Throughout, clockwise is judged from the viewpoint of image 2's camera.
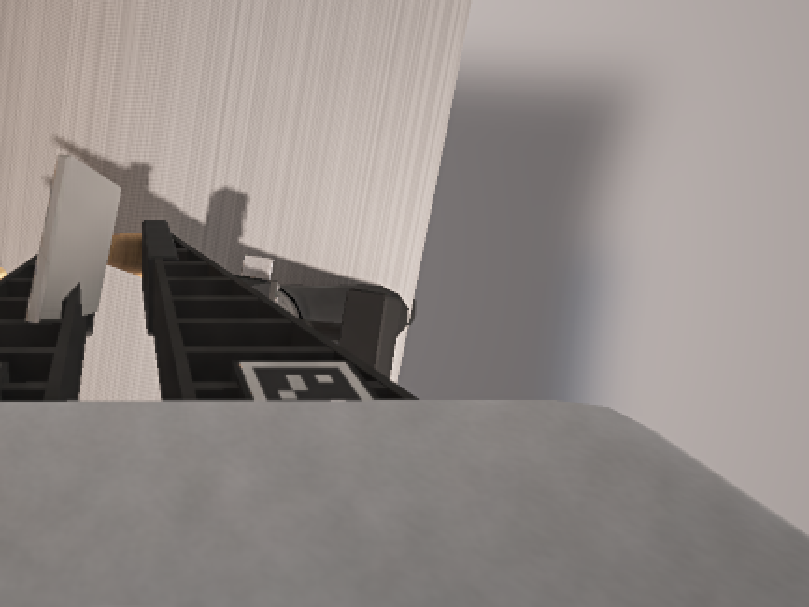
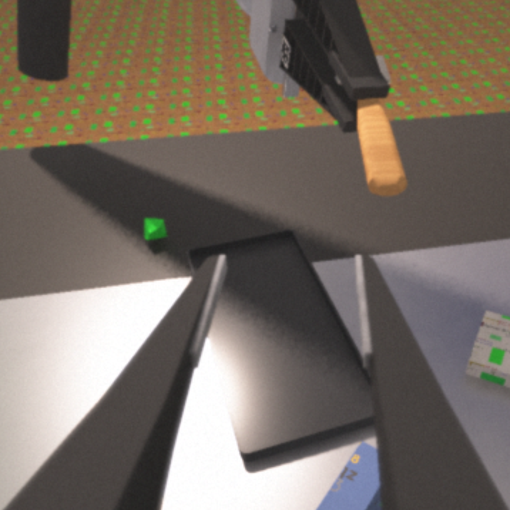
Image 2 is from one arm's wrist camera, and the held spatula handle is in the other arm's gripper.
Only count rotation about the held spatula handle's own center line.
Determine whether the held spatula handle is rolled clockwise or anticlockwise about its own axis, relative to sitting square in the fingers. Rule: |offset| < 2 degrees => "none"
Anticlockwise
